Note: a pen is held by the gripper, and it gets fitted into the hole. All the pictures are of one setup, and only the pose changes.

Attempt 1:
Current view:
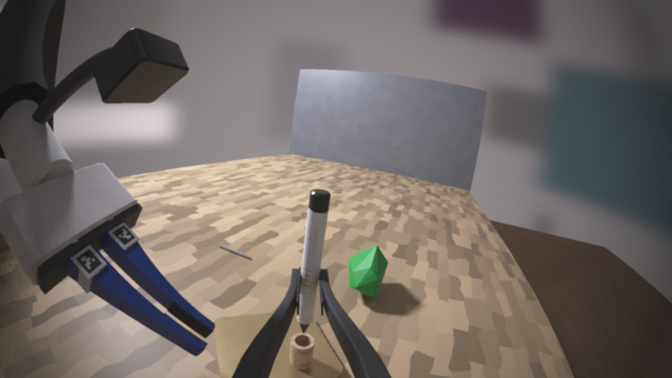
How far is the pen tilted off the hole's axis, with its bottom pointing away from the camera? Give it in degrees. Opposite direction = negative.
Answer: 0
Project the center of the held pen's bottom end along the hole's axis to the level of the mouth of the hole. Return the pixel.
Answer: (302, 340)
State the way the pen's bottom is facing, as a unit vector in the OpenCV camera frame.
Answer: [-0.14, 0.96, 0.23]

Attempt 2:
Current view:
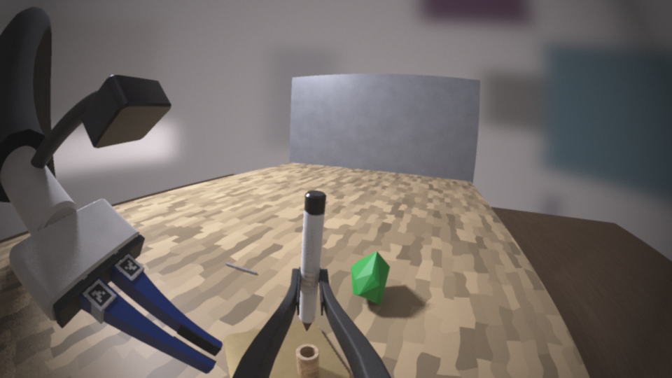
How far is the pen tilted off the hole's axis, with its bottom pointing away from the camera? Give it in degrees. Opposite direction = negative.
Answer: +4
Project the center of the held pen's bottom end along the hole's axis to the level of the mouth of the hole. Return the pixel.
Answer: (307, 349)
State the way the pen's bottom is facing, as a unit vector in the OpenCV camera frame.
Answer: [-0.10, 0.95, 0.29]

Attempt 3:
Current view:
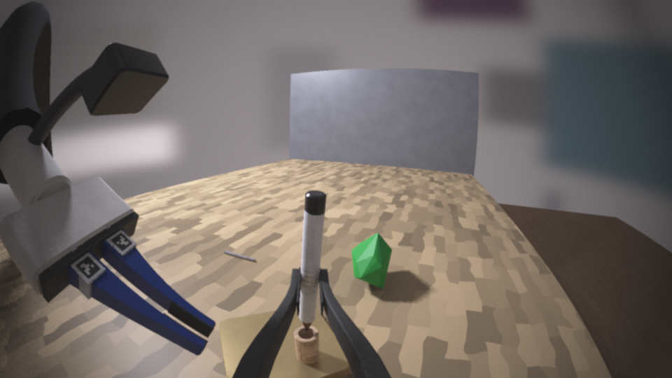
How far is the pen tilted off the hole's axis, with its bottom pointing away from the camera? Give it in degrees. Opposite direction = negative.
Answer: +4
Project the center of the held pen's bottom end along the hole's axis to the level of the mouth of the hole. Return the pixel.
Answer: (306, 330)
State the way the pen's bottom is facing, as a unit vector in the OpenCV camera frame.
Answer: [-0.10, 0.95, 0.29]

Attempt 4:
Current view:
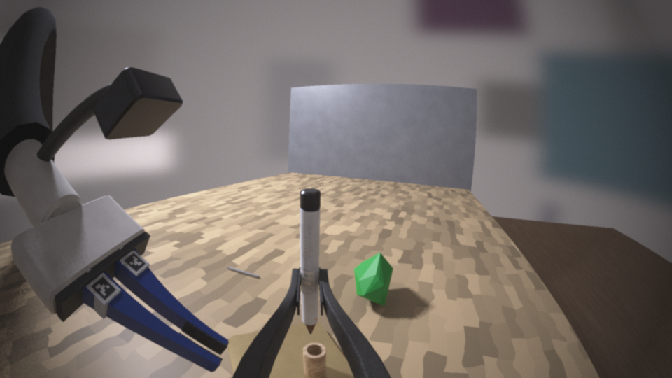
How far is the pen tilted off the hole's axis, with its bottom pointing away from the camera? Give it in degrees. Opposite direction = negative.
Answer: +3
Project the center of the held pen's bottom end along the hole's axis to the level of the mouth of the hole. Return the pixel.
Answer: (311, 350)
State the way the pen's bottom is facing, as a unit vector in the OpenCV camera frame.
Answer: [-0.04, 0.97, 0.23]

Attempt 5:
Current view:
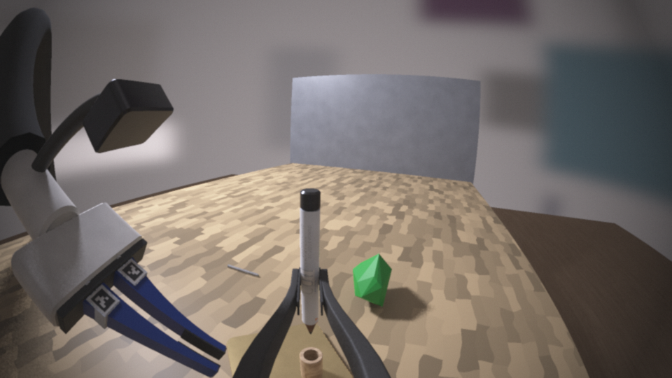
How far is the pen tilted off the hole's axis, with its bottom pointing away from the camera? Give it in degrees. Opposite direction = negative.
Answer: 0
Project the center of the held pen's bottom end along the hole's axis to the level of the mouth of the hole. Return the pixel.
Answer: (311, 355)
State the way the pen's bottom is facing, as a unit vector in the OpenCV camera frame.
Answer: [-0.04, 0.97, 0.23]

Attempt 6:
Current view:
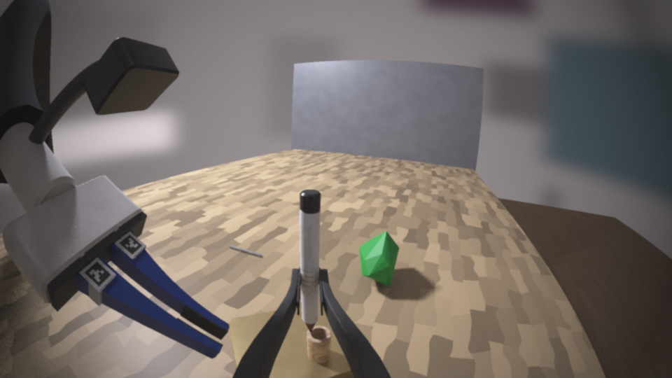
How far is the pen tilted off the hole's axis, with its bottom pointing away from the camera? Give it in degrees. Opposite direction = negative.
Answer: 0
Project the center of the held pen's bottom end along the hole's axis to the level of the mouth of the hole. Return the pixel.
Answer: (310, 333)
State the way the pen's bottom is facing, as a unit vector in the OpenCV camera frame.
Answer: [-0.04, 0.96, 0.27]

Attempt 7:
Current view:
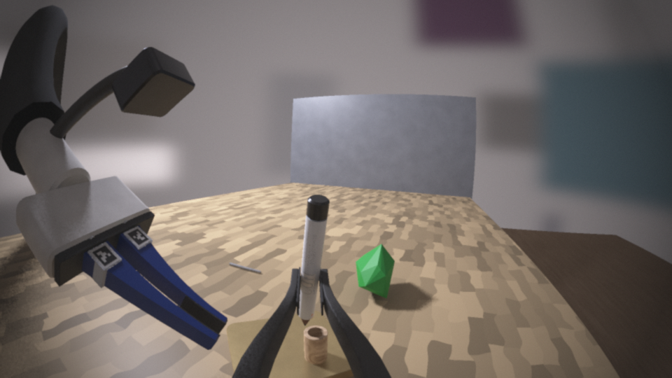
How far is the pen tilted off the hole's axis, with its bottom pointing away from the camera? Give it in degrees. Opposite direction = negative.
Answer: +16
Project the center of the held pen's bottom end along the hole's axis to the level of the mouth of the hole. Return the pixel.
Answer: (305, 328)
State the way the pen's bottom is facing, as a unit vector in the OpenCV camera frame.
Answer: [-0.14, 0.91, 0.39]

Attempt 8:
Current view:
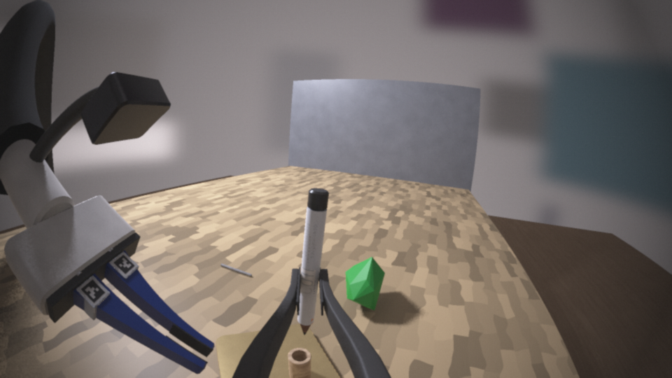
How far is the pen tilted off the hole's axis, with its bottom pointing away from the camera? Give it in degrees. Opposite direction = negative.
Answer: 0
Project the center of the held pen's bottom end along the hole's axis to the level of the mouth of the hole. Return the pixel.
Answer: (304, 355)
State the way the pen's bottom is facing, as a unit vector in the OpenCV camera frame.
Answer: [-0.12, 0.97, 0.20]
